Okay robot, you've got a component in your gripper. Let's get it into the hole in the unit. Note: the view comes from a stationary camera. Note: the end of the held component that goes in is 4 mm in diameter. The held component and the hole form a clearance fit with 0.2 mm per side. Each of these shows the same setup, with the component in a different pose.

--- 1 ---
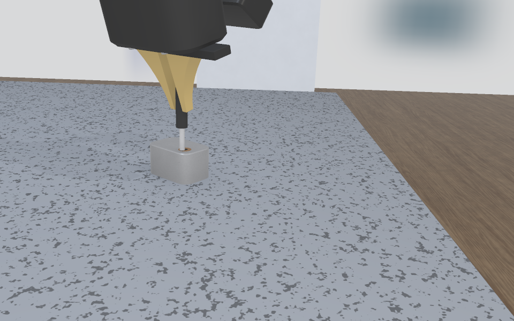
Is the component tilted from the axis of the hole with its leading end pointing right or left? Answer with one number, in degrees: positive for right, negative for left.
0

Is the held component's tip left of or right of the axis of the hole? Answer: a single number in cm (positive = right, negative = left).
-0.19

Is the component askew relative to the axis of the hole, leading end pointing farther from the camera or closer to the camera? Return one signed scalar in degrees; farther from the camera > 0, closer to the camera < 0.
0

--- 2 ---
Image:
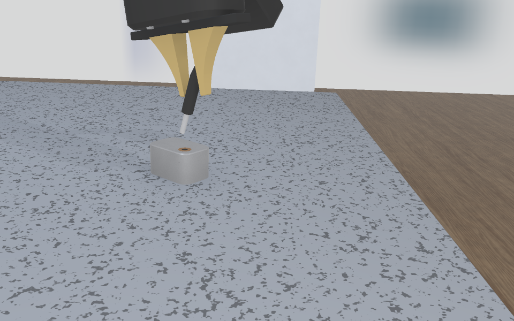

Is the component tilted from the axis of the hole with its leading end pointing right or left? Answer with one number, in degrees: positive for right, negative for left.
-13

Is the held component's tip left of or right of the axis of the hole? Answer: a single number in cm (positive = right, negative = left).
-0.19

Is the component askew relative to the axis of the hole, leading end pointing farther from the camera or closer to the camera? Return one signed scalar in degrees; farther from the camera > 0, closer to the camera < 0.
14

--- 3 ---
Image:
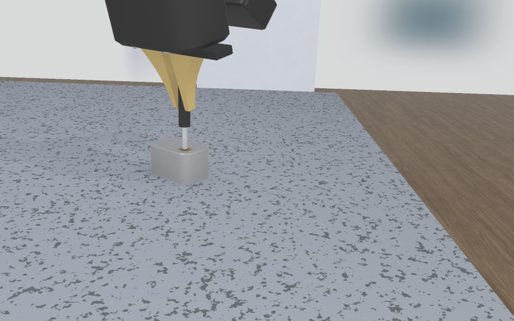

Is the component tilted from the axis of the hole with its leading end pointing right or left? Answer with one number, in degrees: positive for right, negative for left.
0

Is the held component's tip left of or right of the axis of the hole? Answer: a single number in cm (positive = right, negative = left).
0.00

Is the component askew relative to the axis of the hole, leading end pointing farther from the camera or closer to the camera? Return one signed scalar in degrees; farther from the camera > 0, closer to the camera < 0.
0

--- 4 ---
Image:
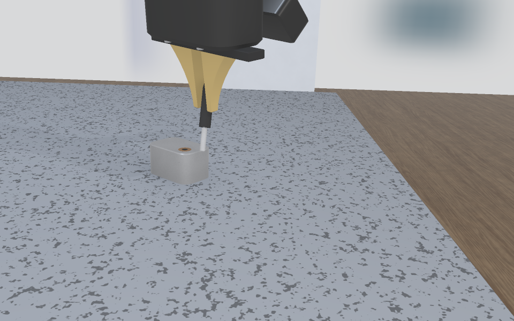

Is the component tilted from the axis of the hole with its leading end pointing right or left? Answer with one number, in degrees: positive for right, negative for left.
-6

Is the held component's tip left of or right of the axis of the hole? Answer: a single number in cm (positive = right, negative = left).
1.30

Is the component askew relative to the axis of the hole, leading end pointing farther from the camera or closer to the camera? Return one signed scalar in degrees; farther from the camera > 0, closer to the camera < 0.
-18
